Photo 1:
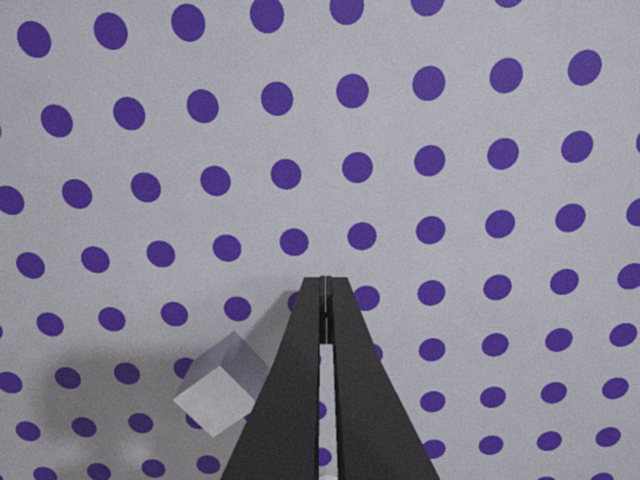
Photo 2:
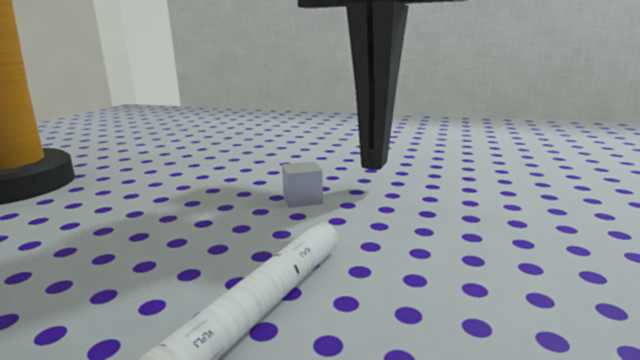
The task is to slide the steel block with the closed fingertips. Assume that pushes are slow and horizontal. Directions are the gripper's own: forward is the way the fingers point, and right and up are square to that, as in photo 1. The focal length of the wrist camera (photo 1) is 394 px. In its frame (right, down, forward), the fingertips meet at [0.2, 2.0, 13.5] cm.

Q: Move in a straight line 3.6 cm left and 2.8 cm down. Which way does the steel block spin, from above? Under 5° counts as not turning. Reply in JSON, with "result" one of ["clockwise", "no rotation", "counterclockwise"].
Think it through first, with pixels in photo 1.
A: The push goes from [325, 298] to [227, 369].
In photo 1, it goes mostly left.
The center of mass is at [224, 381]. Projected to the push's height, it's at [220, 391].
The push's line passes above the center of mass.
Pushing left, above the center of mass, turns it counterclockwise.
Answer: {"result": "counterclockwise"}

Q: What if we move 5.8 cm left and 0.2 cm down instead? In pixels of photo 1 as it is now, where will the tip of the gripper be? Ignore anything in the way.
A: [157, 304]

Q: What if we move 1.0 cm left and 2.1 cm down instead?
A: [298, 351]
